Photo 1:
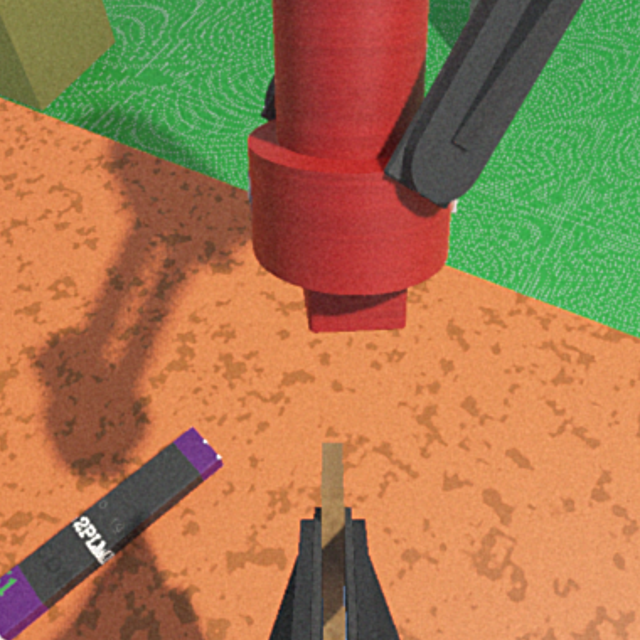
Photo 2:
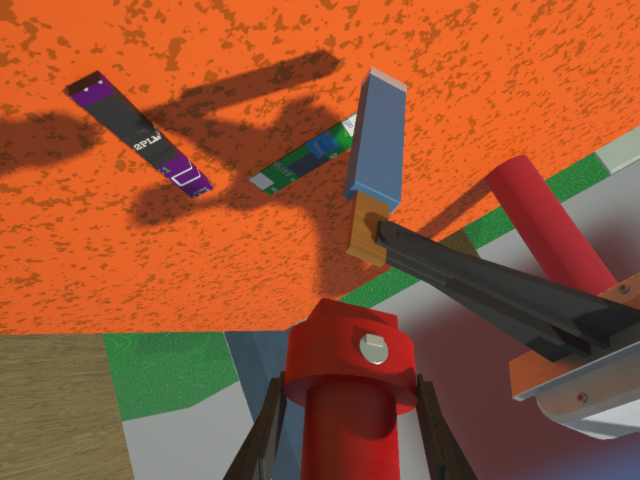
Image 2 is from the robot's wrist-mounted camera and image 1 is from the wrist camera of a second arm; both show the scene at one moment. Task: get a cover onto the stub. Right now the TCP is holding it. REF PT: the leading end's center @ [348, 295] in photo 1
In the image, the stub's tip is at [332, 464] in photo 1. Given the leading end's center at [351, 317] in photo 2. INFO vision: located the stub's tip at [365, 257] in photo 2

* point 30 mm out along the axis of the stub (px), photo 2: [358, 324]
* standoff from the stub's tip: 30.5 mm
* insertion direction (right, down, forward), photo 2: [0.15, -0.74, 0.66]
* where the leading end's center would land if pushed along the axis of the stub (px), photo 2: [359, 248]
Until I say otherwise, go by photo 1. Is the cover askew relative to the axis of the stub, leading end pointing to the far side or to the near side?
far side
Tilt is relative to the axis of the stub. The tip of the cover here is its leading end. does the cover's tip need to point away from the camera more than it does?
no
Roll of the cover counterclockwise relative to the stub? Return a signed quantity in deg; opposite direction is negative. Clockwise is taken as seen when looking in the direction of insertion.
5
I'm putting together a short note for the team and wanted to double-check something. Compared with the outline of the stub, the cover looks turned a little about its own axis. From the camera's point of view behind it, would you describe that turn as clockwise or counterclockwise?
Counterclockwise
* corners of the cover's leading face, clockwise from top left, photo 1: [299, 267], [381, 263], [407, 329], [309, 334]
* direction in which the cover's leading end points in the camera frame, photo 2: [0.05, -0.77, 0.63]
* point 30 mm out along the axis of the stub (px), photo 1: [330, 306]
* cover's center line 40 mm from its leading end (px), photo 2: [350, 440]
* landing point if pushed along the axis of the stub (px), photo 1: [349, 452]
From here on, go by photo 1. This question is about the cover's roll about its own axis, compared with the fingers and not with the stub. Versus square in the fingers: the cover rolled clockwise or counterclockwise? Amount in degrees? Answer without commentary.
clockwise, 23°
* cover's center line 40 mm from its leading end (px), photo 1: [349, 56]
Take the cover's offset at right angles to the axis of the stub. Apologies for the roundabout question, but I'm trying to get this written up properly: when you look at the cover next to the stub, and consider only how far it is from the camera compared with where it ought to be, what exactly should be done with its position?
Move it closer to the camera
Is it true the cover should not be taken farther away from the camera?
Yes
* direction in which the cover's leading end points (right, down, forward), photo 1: [0.03, 0.91, 0.41]
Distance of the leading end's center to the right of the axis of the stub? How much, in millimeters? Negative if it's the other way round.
3.1
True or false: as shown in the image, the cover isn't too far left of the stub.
True
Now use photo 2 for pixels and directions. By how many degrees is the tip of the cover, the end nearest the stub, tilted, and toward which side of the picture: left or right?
5° to the left
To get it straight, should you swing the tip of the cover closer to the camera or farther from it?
farther
